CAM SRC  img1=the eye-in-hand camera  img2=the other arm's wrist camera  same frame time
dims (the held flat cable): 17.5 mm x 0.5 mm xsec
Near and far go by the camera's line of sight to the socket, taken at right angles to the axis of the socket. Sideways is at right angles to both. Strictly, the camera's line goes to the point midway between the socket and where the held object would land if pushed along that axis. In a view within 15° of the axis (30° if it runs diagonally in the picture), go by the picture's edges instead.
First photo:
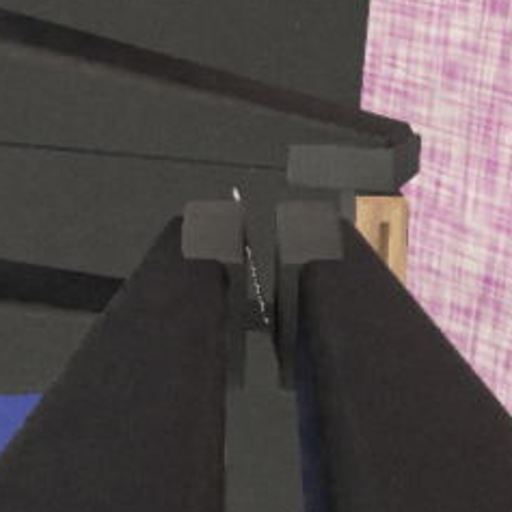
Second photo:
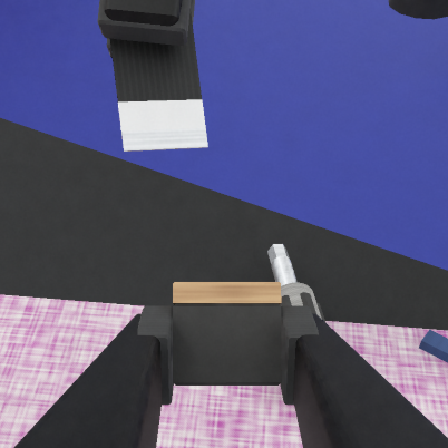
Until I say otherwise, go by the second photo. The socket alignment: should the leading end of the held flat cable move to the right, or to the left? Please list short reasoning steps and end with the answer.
Leading end at (166, 149), socket at (226, 283)
Gap along the axis ≈ 24.6 mm
Pushed straight in, it lands at (166, 268)
Its miss has a component of 59.9 px to the left
Scale that way ≈ 4.55 px/mm
Offset = 59.9 / 4.55 = 13.2 mm
Answer: right

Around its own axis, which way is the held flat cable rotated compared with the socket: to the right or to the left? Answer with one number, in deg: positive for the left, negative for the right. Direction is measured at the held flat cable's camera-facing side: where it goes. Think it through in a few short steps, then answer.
Across its leading end, its midline runs from (125, 151) to (206, 147)
Matched to the socket, that would run from (125, 154) to (207, 144)
So it's rolled about 14° to the right
Answer: -14

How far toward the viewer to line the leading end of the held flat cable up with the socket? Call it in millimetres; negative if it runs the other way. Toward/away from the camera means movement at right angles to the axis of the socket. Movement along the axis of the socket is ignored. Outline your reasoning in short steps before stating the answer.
The second photo: leading end at (166, 149), socket at (226, 283)
The first photo: leading end at (249, 248), socket at (382, 278)
Let g be the gap along the axis, d the offset away from the second photo's camera, and s the offset to the right in the second photo
s ≈ -13.2 mm
In the second photo it looks 27.5 mm out along the axis: 0.99 g - 0.13 d - 0.01 s = 27.5
In the first photo it looks -14.5 mm across the axis (right is positive): 0.88 d - 0.47 s = -14.5
Solving: g = 24.6 mm, d = -23.5 mm
Answer: -23.5

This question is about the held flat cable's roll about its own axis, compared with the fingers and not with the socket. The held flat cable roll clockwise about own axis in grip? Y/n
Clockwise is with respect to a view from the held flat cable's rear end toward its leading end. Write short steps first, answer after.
Across its leading end, its midline runs from (125, 151) to (206, 147)
Square in the fingers, that would run from (125, 154) to (207, 144)
So it's rolled about 15° anticlockwise
Answer: no
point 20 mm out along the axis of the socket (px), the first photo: (404, 319)
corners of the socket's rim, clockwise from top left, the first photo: (380, 223), (390, 223), (385, 332), (375, 332)
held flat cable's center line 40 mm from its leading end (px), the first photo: (264, 307)
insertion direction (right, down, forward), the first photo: [-0.07, -0.33, 0.94]
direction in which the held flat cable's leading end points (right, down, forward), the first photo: [-0.04, -0.21, 0.98]
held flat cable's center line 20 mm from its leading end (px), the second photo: (154, 53)
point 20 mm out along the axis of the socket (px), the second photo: (226, 200)
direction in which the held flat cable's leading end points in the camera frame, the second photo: [0.13, 0.99, -0.03]
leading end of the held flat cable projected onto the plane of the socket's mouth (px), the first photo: (238, 204)
